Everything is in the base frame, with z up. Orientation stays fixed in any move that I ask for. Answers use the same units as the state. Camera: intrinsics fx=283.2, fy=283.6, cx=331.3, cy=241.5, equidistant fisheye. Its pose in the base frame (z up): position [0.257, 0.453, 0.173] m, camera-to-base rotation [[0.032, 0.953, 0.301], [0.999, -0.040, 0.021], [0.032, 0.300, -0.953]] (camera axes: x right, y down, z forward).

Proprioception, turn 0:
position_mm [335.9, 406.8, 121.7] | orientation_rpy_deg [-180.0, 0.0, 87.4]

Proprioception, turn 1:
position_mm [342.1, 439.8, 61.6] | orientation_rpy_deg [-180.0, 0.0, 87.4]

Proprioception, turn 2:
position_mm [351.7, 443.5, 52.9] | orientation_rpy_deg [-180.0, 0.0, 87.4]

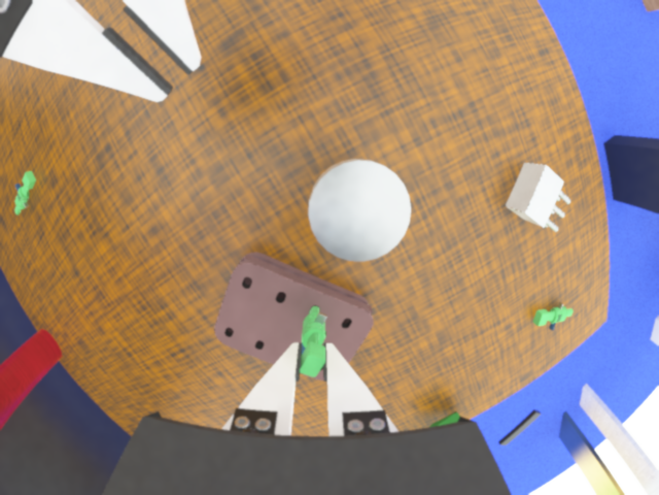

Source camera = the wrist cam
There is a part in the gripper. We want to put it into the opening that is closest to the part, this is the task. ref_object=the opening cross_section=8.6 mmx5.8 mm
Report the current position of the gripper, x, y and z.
[351.7, 443.5, 52.9]
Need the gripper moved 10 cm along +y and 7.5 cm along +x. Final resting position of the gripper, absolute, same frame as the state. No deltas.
[426.7, 543.5, 52.9]
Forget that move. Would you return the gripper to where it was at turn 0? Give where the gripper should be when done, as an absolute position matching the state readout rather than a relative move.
[335.9, 406.8, 121.7]
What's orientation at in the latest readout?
[-180.0, 0.0, 87.4]
